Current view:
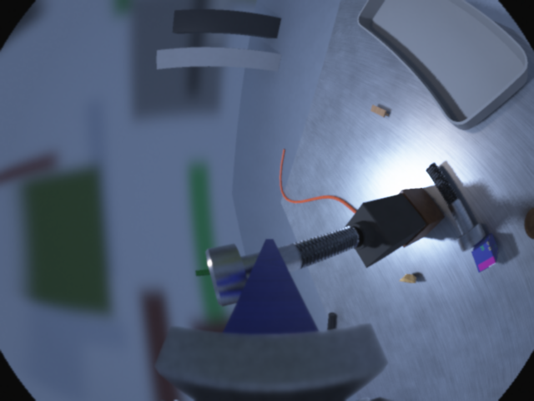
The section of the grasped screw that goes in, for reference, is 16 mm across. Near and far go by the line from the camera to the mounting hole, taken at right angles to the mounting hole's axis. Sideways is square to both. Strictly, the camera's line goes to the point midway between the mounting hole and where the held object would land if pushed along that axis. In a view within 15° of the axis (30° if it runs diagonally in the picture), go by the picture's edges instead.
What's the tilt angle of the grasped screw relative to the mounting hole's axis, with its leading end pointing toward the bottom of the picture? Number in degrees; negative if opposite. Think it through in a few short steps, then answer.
Leading end at (351, 237)
50 mm back along its center line: (287, 258)
If it were straight, that would be at (287, 258)
The difference has a component of 0.6 px toward the bottom of the picture
At about 1.77 px/mm, that's 0.6 / 1.77 = 0.3 mm
Its back end leans asin(0.3 / 50) = 0° that way
So: 0

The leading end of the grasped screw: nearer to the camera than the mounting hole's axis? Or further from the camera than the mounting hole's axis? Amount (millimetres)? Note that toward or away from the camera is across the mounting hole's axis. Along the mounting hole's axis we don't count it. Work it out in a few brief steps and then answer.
Leading end at (351, 237), mounting hole at (355, 237)
Gap along the axis ≈ 7.8 mm
Pushed straight in, it lands at (358, 234)
Its miss has a component of 3.5 px nearer to the camera
Scale that way ≈ 0.96 px/mm
Offset = 3.5 / 0.96 = 3.6 mm
So: 3.6 mm nearer

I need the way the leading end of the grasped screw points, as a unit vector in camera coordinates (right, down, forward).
[0.92, -0.15, 0.36]

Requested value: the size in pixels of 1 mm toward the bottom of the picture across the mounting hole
1.4

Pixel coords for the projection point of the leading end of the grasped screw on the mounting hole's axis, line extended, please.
(348, 239)
